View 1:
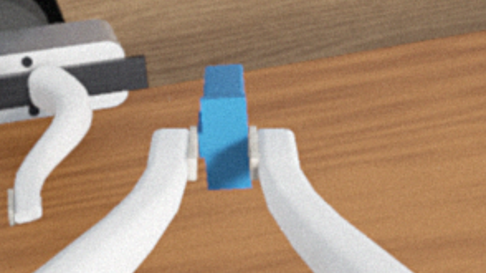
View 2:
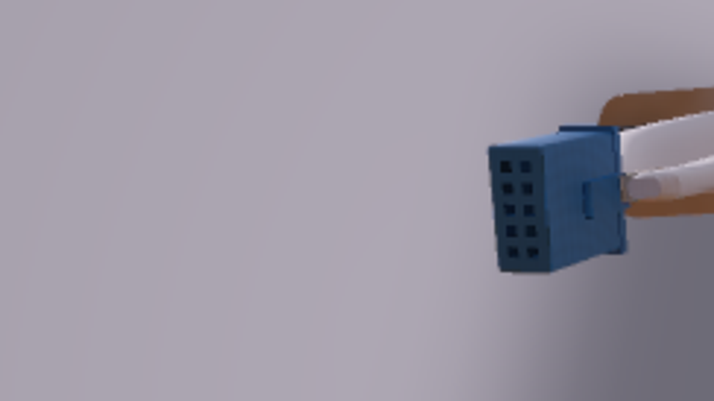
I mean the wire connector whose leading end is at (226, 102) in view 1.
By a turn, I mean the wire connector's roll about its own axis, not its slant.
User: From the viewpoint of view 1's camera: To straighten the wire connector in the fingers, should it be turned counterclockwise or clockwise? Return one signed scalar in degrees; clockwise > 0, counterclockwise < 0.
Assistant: 4
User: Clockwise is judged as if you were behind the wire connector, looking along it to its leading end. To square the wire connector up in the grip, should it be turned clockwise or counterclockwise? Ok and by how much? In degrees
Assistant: clockwise, 4°
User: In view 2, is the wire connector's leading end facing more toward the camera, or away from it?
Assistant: toward
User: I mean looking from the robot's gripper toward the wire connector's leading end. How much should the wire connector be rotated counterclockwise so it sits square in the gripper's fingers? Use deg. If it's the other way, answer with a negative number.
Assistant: -4
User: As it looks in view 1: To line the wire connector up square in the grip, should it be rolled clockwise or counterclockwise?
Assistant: clockwise
